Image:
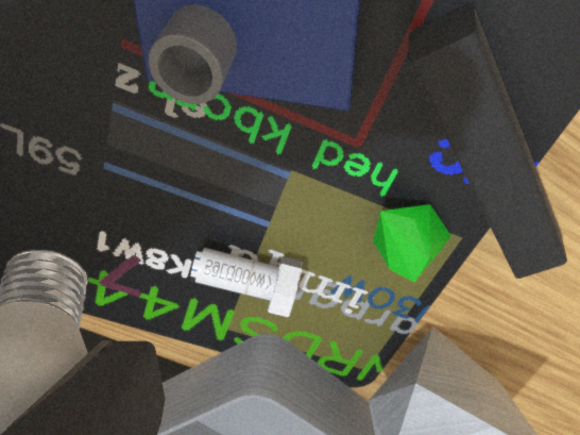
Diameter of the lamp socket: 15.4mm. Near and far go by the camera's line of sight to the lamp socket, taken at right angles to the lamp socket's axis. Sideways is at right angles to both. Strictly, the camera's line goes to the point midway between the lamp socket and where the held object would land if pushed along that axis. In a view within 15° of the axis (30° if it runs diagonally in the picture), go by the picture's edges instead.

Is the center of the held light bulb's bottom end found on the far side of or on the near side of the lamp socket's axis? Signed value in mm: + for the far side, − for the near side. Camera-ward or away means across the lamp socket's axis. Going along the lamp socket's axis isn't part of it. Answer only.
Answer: -1
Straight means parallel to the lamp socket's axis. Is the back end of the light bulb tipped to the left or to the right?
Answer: right
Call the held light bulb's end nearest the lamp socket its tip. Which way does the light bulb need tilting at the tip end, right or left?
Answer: Right
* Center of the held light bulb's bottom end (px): (47, 275)
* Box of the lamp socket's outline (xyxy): [157, 45, 212, 96]
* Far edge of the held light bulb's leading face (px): (36, 297)
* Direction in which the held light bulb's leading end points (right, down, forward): [-0.22, -0.73, 0.65]
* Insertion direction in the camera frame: [0.00, -0.74, 0.67]
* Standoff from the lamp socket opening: 89 mm
